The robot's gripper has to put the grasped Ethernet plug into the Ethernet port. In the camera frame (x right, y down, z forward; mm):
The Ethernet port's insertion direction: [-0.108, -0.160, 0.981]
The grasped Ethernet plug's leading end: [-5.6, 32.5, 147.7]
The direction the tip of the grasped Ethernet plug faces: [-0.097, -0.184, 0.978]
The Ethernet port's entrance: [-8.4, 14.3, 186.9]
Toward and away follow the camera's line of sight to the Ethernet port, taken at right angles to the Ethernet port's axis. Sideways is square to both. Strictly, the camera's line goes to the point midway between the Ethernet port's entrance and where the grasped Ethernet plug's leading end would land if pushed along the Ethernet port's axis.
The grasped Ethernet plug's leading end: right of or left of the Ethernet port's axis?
left

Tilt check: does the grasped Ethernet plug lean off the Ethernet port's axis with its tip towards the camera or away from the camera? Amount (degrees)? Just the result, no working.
towards, 1°

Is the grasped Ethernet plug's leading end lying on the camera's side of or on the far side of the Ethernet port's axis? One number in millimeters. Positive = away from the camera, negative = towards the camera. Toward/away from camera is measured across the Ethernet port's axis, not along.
11.1

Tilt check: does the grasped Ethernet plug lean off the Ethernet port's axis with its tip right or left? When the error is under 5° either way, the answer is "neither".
neither
